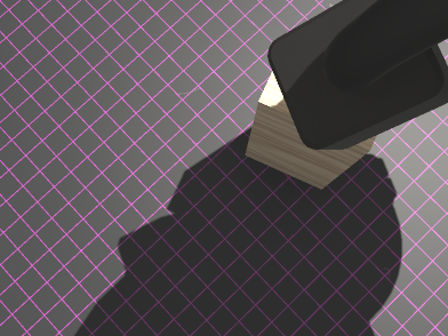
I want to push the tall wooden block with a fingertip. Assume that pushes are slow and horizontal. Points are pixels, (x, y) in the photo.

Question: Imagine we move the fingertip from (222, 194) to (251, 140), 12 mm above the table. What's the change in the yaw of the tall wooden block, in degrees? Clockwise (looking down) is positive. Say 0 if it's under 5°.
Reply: 27
